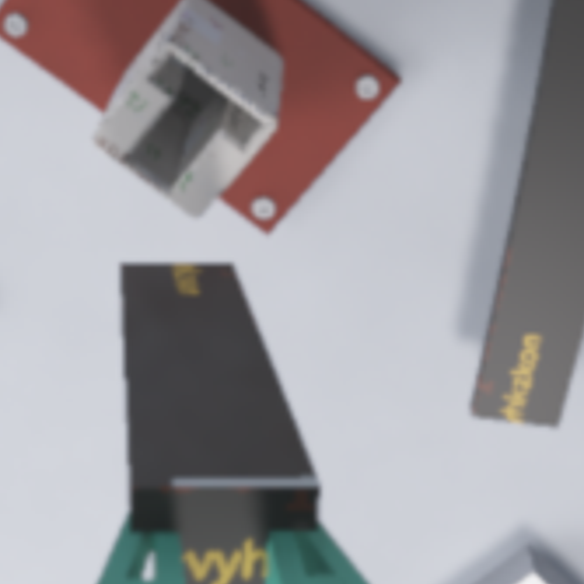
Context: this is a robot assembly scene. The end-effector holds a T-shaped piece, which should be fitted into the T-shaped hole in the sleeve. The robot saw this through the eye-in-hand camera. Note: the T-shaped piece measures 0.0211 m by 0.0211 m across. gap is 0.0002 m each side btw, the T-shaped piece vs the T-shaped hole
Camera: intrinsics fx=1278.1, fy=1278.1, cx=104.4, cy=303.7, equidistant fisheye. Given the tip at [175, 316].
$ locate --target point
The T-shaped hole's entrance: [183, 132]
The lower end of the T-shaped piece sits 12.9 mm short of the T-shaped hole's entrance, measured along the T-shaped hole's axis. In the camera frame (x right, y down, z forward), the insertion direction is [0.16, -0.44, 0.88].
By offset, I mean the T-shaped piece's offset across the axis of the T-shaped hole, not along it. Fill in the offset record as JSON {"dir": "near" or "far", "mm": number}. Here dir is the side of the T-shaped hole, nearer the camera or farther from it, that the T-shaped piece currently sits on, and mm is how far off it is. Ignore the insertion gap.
{"dir": "far", "mm": 30.9}
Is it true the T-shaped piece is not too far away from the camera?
No
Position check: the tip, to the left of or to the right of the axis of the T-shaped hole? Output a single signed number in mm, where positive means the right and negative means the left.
+7.8
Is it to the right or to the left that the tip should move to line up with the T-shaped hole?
Left
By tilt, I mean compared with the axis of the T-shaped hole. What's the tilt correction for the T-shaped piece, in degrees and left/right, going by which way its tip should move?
6° right
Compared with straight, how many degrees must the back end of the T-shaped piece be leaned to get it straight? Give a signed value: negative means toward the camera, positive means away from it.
+12°
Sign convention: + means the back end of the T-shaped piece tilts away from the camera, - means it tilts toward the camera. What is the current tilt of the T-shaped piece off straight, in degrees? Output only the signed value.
-12
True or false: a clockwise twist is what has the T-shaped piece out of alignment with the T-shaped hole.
False
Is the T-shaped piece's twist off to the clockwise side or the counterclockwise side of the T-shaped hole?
counterclockwise
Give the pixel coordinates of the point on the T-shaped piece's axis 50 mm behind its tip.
[193, 410]
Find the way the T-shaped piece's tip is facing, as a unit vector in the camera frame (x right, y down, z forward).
[0.00, -0.27, 0.96]
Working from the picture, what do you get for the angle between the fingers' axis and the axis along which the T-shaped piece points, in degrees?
7°
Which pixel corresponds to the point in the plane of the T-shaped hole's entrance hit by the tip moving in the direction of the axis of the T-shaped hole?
[183, 286]
